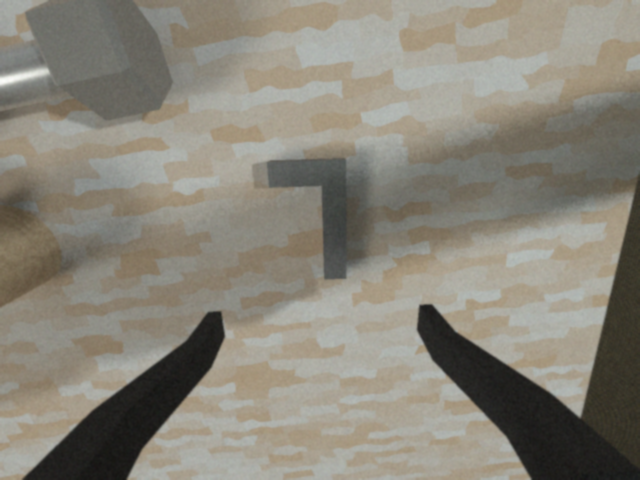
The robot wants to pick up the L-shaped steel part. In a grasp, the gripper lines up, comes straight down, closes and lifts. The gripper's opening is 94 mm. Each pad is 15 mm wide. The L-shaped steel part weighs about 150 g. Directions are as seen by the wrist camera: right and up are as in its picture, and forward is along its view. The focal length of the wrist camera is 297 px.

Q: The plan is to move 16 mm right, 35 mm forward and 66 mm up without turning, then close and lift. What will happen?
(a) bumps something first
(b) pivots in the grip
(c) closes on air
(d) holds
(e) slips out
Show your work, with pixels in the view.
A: Open fingertips: (268, 197) and (424, 192)
Their height above the table: 9 mm
Way in: clear.
The fingers overlap it by 4 mm from their tips.
Width at the pads: 15 mm
Once gripped, the pads press on it head-on.
Weight: about 150 g
Center of mass: (323, 207), 10 mm horizontally from the middle of where it's gripped
The pads can hold that.
Answer: d

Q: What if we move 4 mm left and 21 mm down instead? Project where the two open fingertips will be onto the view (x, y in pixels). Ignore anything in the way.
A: (215, 368) and (410, 361)

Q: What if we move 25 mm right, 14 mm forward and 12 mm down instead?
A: (279, 338) and (455, 332)

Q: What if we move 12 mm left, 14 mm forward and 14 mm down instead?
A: (208, 343) and (386, 337)

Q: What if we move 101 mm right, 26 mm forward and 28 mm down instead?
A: (415, 360) and (579, 355)

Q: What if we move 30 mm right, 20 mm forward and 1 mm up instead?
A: (289, 311) and (460, 305)

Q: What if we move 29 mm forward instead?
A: (239, 309) and (401, 304)

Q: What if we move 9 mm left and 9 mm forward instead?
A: (211, 319) and (394, 313)
